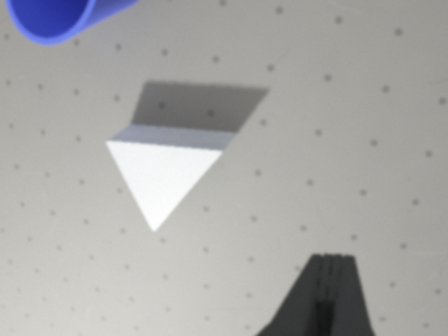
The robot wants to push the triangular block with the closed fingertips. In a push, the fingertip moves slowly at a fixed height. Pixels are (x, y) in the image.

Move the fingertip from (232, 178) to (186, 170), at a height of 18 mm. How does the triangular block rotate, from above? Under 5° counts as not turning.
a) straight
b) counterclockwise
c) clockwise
b
